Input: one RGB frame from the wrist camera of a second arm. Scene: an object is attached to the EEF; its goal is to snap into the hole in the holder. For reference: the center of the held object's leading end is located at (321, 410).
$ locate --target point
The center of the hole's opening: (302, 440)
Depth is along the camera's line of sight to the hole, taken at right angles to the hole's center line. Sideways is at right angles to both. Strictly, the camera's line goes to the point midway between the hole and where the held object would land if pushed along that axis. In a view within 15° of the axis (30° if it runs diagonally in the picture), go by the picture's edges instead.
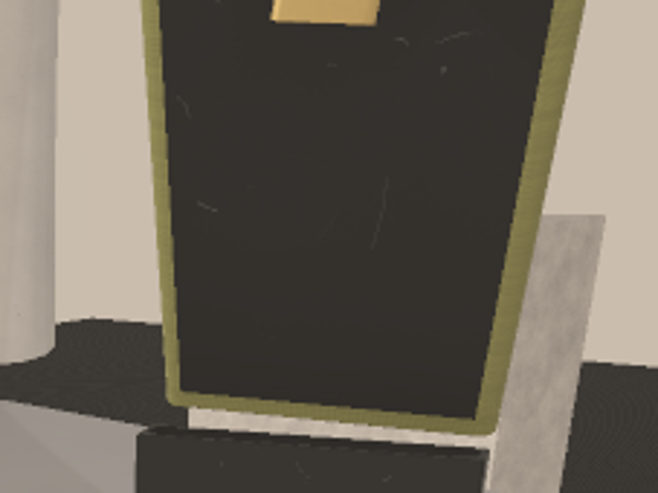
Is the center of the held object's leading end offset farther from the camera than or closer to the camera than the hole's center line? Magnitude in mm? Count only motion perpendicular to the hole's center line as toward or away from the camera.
Hard to tell from this view: somewhere between 6 mm farther and 18 mm farther. A closer look or another angle would help.
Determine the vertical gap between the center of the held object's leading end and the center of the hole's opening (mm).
5
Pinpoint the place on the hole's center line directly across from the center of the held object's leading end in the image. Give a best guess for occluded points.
(304, 417)
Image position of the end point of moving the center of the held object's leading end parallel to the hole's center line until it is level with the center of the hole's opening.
(319, 433)
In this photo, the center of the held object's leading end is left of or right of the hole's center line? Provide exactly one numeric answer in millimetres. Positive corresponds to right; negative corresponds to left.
4
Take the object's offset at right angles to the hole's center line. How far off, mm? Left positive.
-4 mm
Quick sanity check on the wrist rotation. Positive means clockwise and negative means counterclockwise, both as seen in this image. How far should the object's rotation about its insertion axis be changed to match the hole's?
2°
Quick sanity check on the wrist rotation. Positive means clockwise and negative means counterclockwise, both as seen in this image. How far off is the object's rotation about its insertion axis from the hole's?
-2°
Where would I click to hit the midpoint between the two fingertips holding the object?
(337, 22)
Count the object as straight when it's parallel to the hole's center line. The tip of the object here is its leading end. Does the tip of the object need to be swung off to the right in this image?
No.
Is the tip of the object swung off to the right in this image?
Yes.
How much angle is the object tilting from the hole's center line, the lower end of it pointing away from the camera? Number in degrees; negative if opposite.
29
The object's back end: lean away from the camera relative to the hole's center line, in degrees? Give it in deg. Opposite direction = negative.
-29
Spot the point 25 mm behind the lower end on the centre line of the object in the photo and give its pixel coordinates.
(327, 318)
